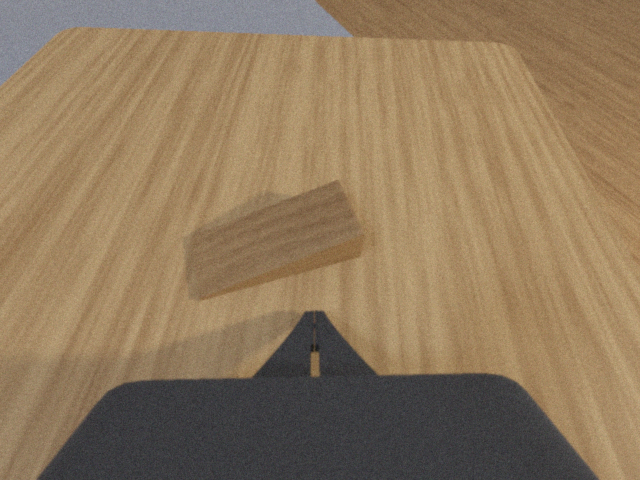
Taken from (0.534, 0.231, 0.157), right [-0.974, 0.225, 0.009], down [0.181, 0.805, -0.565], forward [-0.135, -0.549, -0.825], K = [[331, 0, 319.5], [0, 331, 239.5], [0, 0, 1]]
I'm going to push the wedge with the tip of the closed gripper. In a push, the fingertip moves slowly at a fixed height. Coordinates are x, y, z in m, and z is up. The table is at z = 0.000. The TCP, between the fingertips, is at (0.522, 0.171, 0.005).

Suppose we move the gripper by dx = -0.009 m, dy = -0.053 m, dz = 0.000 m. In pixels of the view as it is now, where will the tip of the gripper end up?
(310, 225)

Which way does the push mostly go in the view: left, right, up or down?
up

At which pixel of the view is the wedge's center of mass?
(293, 235)

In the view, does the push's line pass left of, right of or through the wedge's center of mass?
Right of it

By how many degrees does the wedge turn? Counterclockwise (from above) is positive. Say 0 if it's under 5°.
24

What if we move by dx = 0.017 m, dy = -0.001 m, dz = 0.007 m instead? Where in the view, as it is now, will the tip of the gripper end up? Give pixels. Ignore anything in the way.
(277, 314)
